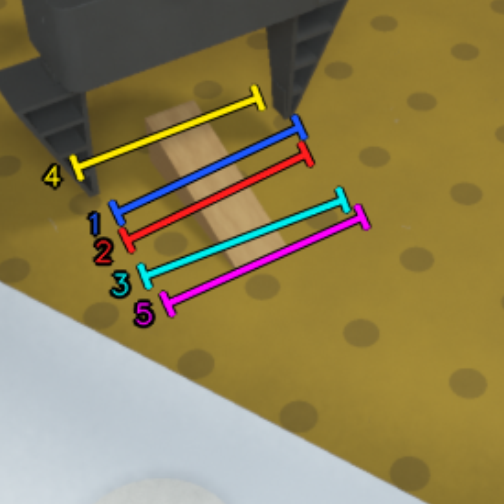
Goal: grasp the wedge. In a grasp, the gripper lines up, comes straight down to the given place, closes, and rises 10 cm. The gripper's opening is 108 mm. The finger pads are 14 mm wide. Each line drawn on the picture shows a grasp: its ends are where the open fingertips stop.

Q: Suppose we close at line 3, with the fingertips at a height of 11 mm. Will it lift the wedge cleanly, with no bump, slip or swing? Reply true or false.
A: false
